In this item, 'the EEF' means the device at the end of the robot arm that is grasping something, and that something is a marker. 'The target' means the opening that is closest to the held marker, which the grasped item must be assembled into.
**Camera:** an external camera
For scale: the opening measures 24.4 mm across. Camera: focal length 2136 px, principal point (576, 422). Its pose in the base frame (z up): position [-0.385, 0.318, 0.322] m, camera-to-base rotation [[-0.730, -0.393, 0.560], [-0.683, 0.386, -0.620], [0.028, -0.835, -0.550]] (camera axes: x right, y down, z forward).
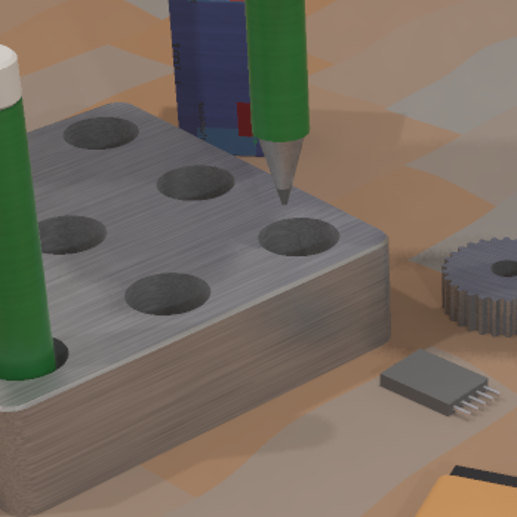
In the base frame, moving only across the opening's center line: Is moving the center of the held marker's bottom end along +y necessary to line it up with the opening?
No
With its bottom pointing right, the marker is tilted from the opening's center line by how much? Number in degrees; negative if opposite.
0
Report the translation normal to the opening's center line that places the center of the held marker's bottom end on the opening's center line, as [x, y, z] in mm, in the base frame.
[0.1, -4.9, 0.0]
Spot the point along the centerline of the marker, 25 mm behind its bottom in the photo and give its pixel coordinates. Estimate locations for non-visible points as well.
(280, 125)
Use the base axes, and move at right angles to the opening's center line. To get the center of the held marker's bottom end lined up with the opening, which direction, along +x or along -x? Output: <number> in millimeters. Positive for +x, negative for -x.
0
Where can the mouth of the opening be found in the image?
(298, 236)
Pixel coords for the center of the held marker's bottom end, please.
(284, 204)
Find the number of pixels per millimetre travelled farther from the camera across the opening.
1.6
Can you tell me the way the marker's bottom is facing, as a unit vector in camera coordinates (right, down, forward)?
[-0.03, 0.85, 0.52]
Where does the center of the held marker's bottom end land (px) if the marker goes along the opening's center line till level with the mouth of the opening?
(286, 242)
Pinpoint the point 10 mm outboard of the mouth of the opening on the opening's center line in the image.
(297, 207)
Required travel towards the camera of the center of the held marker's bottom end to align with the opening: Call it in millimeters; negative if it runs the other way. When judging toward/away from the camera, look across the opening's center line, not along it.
-3
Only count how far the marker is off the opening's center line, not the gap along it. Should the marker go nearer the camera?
No
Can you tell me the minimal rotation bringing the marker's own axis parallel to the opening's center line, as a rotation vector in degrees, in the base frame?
[-1, -1, 0]
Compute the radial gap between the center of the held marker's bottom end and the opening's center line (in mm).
5
